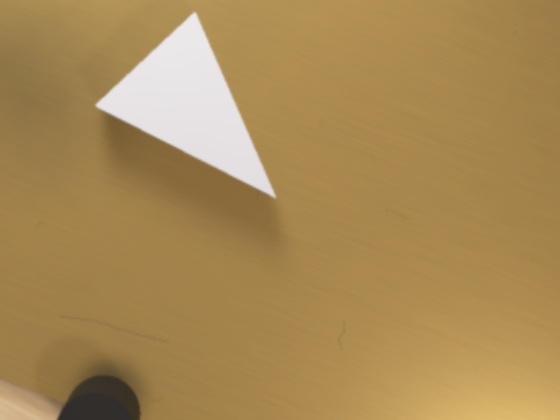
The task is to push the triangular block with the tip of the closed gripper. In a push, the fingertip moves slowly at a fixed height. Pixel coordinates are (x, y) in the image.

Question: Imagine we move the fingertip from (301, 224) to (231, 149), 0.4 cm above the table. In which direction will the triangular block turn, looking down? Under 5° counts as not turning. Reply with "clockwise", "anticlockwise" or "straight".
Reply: straight
